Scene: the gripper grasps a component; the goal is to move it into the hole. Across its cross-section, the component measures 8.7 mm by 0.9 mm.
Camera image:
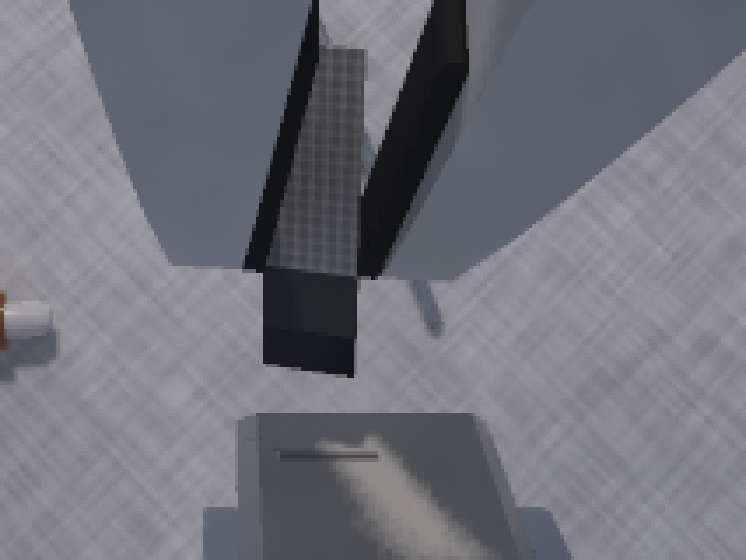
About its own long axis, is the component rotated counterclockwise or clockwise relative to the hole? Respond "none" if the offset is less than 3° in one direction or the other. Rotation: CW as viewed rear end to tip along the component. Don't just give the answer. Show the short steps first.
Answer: Across its tip, its midline runs from [263, 362] to [354, 375]
Matched to the hole, that would run from [261, 368] to [355, 368]
So it's rolled about 18° clockwise
Answer: clockwise
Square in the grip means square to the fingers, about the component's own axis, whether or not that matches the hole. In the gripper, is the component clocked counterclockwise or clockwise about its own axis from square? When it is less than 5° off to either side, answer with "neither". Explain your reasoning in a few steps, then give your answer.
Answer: Across its tip, its midline runs from [263, 362] to [354, 375]
Square in the fingers, that would run from [261, 369] to [354, 368]
So it's rolled about 19° clockwise
Answer: clockwise
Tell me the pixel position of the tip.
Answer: [308, 368]
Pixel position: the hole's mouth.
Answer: [329, 454]
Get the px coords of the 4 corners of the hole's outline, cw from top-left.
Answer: [278, 449], [378, 449], [380, 459], [279, 459]
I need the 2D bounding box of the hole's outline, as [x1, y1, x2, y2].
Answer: [278, 449, 380, 459]
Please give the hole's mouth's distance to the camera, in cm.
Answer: 13.3 cm
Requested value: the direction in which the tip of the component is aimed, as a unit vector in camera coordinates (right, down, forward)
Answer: [0.00, 0.95, 0.32]
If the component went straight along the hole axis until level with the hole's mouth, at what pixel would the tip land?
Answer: [306, 449]
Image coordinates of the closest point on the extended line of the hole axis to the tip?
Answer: [331, 373]
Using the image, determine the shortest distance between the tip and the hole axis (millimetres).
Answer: 2.3
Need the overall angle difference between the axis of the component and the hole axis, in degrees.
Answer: 0
